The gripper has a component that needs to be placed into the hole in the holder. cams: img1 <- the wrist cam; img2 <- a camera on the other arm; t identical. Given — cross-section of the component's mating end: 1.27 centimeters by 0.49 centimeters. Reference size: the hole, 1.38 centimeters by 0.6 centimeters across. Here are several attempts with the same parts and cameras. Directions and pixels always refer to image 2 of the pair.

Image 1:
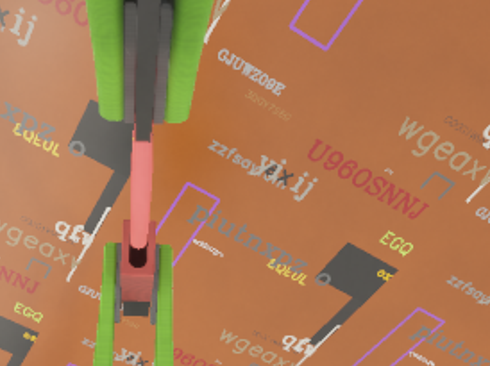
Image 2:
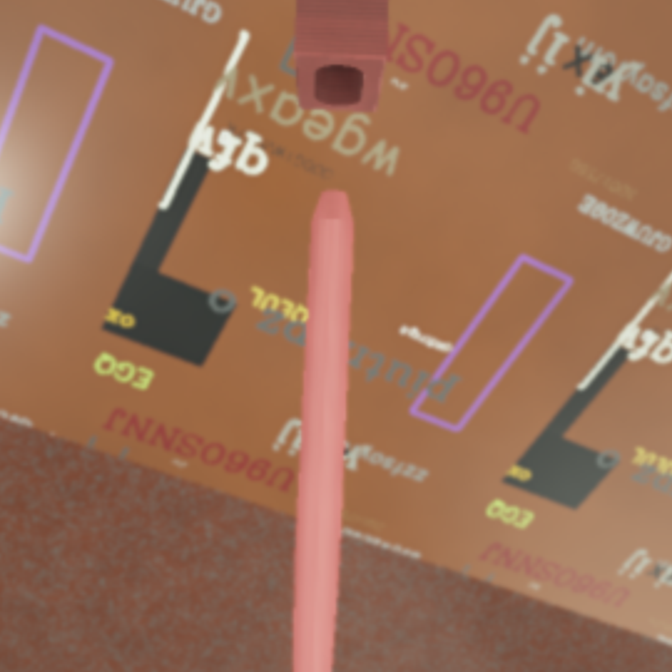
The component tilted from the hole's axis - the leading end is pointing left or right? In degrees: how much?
0°
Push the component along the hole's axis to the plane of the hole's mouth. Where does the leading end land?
(338, 86)

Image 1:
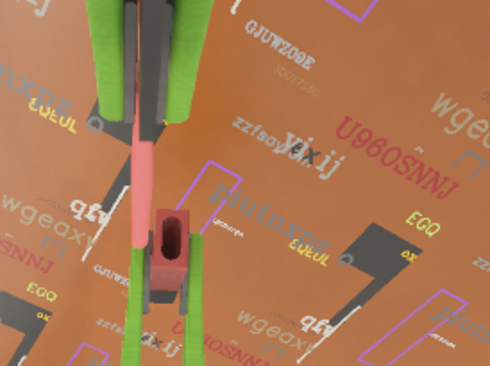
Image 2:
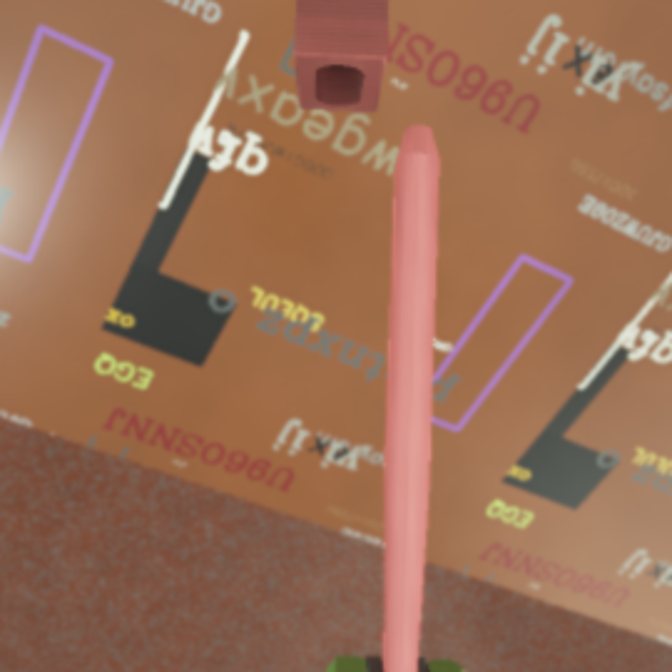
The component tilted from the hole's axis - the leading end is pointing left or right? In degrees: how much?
0°
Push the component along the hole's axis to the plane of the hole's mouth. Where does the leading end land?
(418, 89)

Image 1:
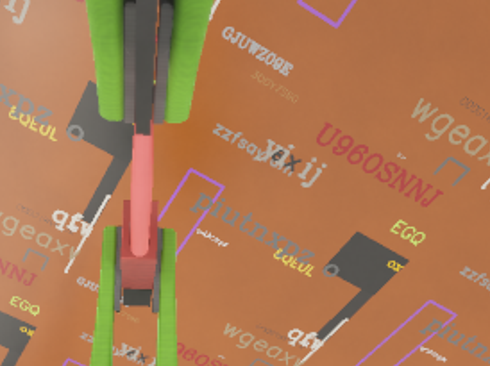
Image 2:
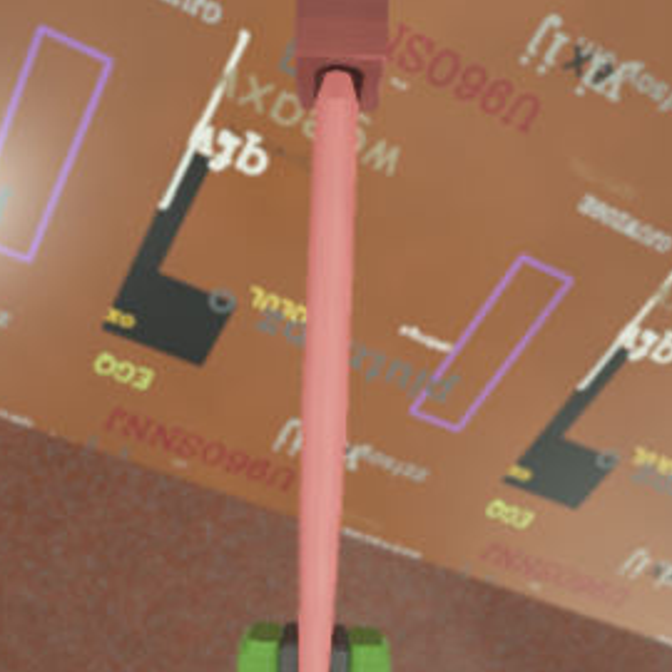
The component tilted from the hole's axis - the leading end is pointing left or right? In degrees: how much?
0°
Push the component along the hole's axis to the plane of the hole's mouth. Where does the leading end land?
(338, 74)
